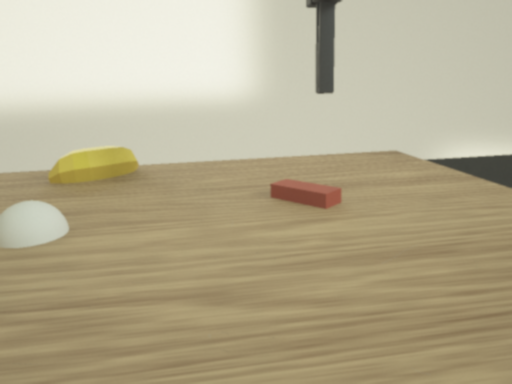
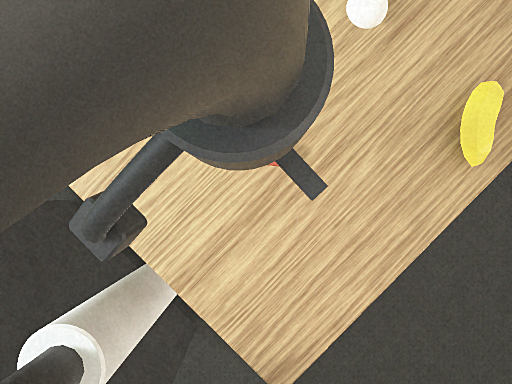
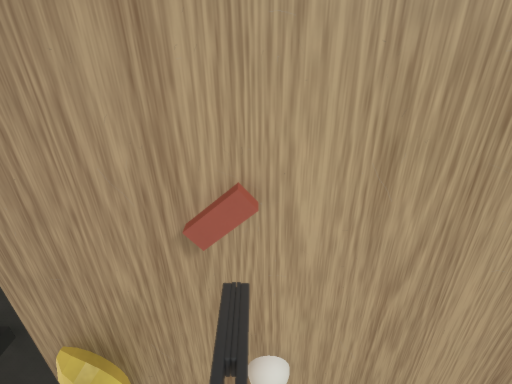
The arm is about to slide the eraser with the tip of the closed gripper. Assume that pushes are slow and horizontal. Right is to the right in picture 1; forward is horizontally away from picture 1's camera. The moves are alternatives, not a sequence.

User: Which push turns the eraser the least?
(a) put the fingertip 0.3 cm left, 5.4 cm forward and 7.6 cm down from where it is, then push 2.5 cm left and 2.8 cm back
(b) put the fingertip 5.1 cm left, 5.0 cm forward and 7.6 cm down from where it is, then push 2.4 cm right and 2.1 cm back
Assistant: (b)

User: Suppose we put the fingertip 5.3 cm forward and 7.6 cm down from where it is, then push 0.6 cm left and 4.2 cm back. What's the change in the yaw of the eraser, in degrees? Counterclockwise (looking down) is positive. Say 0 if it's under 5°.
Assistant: -23

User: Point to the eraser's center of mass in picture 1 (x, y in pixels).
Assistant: [304, 192]

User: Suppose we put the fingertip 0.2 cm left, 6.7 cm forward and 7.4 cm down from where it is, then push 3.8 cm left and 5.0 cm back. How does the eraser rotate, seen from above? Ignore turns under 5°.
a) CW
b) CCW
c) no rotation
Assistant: b

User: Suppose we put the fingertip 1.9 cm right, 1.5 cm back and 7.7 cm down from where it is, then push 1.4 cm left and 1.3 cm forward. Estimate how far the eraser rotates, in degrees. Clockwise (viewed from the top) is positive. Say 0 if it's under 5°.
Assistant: 0

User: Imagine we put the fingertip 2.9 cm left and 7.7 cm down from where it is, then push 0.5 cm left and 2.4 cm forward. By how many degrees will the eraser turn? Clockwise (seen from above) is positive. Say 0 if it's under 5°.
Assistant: 15
